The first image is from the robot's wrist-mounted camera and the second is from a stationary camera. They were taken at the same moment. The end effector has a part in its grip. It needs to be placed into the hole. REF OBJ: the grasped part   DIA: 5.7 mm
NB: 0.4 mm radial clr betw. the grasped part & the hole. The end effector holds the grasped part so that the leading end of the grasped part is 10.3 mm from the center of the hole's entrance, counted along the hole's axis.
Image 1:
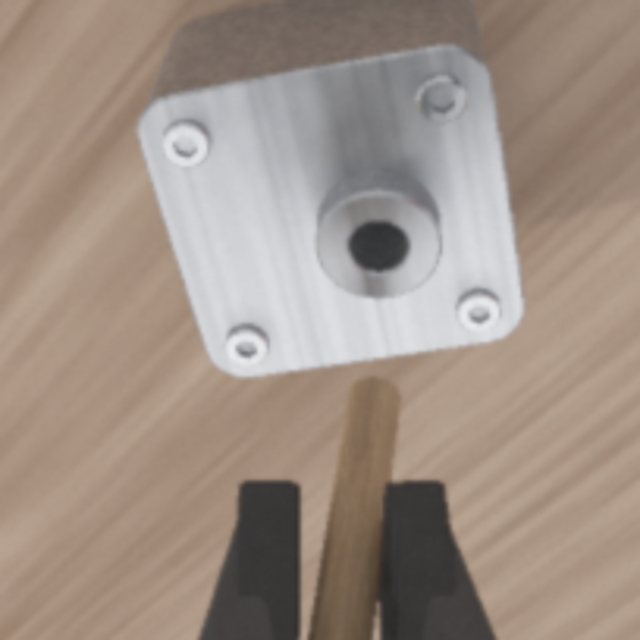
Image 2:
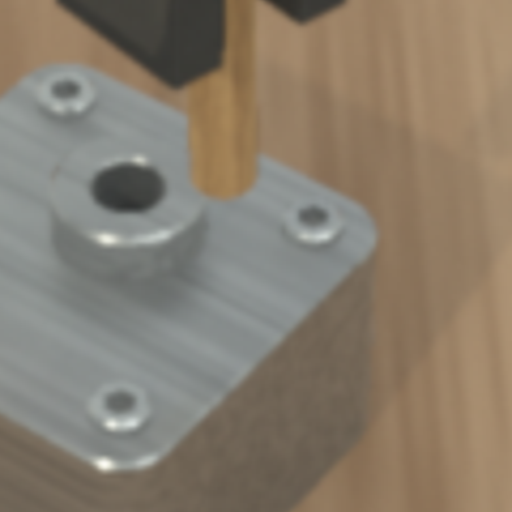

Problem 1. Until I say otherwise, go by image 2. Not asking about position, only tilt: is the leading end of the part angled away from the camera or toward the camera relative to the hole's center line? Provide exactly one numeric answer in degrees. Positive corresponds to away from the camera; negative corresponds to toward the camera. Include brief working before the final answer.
Leading end at (223, 173)
10 mm back along its center line: (222, 93)
If it were straight, that would be at (225, 85)
The difference has a component of 8.1 px toward the camera
At about 8.2 px/mm, that's 8.1 / 8.2 = 1.0 mm
Its back end leans asin(1.0 / 10) = 6° that way, so its leading end points away from the camera
Answer: +6
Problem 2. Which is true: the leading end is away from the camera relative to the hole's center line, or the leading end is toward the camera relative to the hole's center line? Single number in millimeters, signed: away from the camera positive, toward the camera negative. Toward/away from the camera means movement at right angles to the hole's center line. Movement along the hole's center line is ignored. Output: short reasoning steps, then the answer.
Image 2: leading end at (223, 173), hole at (128, 185)
Image 1: leading end at (374, 397), hole at (378, 248)
Let g be the gap along the axis, d the offset away from image 2's camera, and s the offset to the right in image 2
s ≈ 8.1 mm
In image 2 it looks 1.0 mm out along the axis: 0.72 g + 0.69 d - 0.01 s = 1.0
In image 1 it looks 15.9 mm out along the axis: 0.52 g - 0.62 d + 0.58 s = 15.9
Solving: g = 10.4 mm, d = -9.3 mm
Answer: -9.3
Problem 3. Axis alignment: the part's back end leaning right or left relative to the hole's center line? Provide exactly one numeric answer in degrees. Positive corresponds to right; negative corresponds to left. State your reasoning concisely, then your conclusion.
Leading end at (223, 173)
10 mm back along its center line: (222, 93)
If it were straight, that would be at (225, 85)
The difference has a component of 3.1 px left
At about 12.16 px/mm, that's 3.1 / 12.16 = 0.3 mm
Its back end leans asin(0.3 / 10) = 2° that way, so its leading end points right
Answer: -2
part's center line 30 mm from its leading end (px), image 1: (343, 618)
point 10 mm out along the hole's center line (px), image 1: (378, 299)
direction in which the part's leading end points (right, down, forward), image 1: [0.14, -0.60, 0.79]
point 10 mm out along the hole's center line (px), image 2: (128, 100)
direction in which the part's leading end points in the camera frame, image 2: [0.02, 0.70, 0.72]
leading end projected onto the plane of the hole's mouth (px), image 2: (222, 261)
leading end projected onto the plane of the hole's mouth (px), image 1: (375, 340)
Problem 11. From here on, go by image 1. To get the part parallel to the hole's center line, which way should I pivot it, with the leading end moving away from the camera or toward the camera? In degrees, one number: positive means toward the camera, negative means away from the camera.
-3
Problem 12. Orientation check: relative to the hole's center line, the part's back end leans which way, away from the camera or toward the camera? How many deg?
away, 3°
